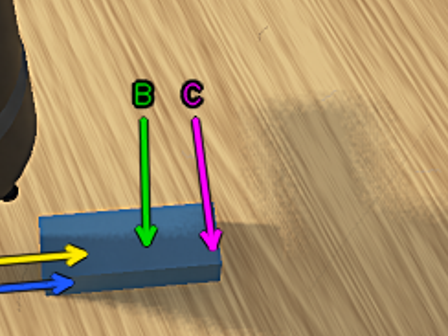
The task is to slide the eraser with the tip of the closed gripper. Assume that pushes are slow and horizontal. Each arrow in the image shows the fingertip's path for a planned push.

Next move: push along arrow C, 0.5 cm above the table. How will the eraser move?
It slides, and turns clockwise by about 25° (seen from above).

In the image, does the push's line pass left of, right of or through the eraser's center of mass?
Right of it

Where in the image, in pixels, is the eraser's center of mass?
(129, 249)

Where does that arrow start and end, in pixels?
From (195, 120) to (212, 247)
